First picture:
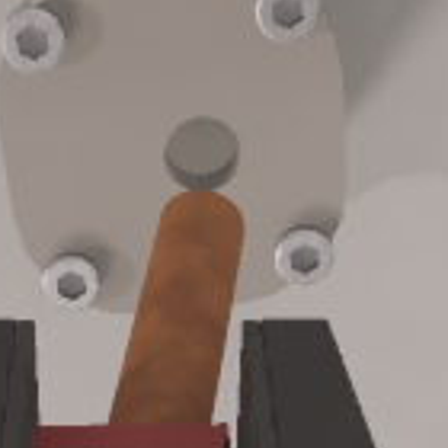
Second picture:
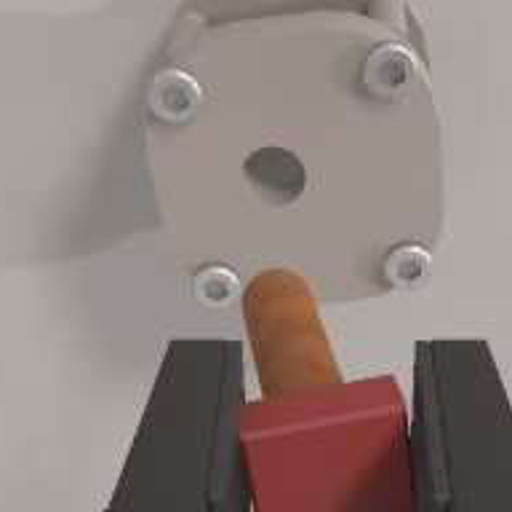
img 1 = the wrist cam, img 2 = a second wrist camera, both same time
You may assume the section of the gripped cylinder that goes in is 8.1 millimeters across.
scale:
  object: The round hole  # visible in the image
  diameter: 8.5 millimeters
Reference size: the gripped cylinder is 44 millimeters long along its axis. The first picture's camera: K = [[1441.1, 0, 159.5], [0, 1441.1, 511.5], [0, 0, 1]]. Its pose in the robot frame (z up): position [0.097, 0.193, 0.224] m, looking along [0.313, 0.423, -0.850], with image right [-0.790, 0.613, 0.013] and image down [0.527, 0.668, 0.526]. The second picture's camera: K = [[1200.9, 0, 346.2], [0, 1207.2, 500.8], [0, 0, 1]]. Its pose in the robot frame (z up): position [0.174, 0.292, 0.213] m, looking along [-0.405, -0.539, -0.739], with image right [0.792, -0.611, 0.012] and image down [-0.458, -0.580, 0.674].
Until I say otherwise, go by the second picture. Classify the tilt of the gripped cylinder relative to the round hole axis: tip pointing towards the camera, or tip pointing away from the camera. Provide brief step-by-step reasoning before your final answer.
Tip at (276, 302)
30 mm back along its center line: (312, 419)
If it were straight, that would be at (266, 473)
The difference has a component of 50.8 px towards the camera
At about 8.06 px/mm, that's 50.8 / 8.06 = 6.3 mm
Its back end leans asin(6.3 / 30) = 12° that way, so its tip points away from the camera
So: away
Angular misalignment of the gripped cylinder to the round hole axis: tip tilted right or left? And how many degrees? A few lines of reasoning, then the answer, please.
Tip at (276, 302)
30 mm back along its center line: (312, 419)
If it were straight, that would be at (266, 473)
The difference has a component of 40.8 px right
At about 10.44 px/mm, that's 40.8 / 10.44 = 3.9 mm
Its back end leans asin(3.9 / 30) = 7° that way, so its tip points left
So: left, 7°
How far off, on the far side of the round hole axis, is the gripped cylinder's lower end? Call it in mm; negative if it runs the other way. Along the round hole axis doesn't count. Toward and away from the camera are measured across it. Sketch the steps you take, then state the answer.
The second picture: tip at (276, 302), round hole at (273, 177)
The first picture: tip at (202, 227), round hole at (202, 155)
Let g be the gap along the axis, d the offset away from the second picture's camera, and s the offset to the right in the second picture
s ≈ 1.3 mm
In the second picture it looks 13.9 mm out along the axis: 0.46 g + 0.89 d - 0.01 s = 13.9
In the first picture it looks 6.6 mm out along the axis: 0.31 g - 0.93 d - 0.22 s = 6.6
Solving: g = 27.1 mm, d = 1.6 mm
So: 1.6
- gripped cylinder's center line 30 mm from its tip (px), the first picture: (158, 429)
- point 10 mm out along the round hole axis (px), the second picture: (271, 215)
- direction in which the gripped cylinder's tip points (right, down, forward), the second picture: [-0.16, -0.51, 0.85]
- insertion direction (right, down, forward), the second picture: [-0.01, -0.67, 0.74]
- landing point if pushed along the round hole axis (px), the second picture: (282, 189)
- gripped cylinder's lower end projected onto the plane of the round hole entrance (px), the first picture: (192, 139)
